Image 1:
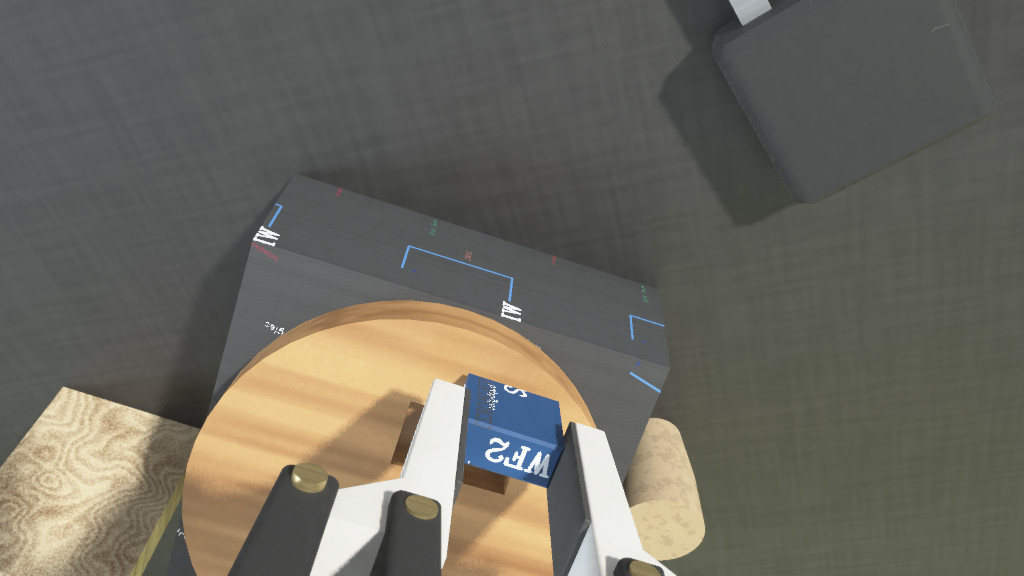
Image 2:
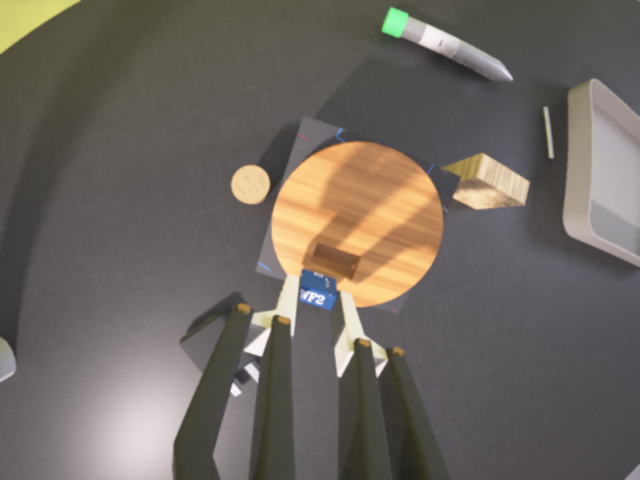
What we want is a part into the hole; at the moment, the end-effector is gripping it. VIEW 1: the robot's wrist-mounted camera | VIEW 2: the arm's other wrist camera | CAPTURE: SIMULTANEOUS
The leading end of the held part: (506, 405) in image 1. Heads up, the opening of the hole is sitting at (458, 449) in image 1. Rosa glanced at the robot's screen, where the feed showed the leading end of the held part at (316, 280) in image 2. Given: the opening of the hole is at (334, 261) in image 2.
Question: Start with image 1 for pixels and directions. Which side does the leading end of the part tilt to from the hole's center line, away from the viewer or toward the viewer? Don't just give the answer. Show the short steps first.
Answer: If it were straight, the part would be seen about 24° from end-on
It's seen about 26° from end-on
Its tail end leans 26 - 24 = 2° away from the viewer, so its leading end points toward the viewer
Final answer: Toward
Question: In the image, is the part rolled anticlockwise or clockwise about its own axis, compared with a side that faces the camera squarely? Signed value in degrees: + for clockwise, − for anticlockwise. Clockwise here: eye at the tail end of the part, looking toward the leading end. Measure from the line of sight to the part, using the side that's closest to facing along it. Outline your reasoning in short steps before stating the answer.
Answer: Across its leading end, its midline runs from (464, 391) to (548, 418)
Square to the camera, that would run from (462, 405) to (550, 404)
So it's rolled about 19° clockwise
Final answer: 19
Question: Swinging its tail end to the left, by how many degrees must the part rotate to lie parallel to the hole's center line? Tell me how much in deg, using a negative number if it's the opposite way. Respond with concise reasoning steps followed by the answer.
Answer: Leading end at (506, 405)
20 mm back along its center line: (506, 453)
If it were straight, that would be at (509, 450)
The difference has a component of 3.0 px to the left
At about 5.4 px/mm, that's 3.0 / 5.4 = 0.6 mm
Its tail end leans asin(0.6 / 20) = 2° that way, so its leading end points to the right
Final answer: -2
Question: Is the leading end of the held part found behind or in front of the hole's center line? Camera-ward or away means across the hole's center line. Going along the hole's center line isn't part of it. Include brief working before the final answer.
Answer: Image 1: leading end at (506, 405), hole at (458, 449)
Image 2: leading end at (316, 280), hole at (334, 261)
Let g be the gap along the axis, d the offset away from image 1's camera, and s the offset to the right in image 1
s ≈ 10.2 mm
In image 1 it looks -9.4 mm out along the axis: 0.46 g + 0.89 d - 0.05 s = -9.4
In image 2 it looks 9.4 mm out along the axis: 0.41 g - 0.91 d - 0.09 s = 9.4
Solving: g = 1.4 mm, d = -10.7 mm
Final answer: In front
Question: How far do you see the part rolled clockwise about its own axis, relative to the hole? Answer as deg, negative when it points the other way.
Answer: 1
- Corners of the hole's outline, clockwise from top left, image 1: (410, 401), (526, 434), (504, 494), (390, 463)
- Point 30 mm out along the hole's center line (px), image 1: (454, 527)
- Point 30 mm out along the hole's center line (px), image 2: (337, 288)
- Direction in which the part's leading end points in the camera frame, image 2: [-0.02, -0.31, 0.95]
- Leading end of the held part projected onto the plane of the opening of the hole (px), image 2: (316, 279)
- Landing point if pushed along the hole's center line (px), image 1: (506, 401)
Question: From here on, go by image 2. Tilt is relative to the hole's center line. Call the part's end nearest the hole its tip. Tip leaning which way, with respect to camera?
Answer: Away from the camera.
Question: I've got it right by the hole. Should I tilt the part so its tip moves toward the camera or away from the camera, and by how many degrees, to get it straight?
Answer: Tip toward the camera, 2°
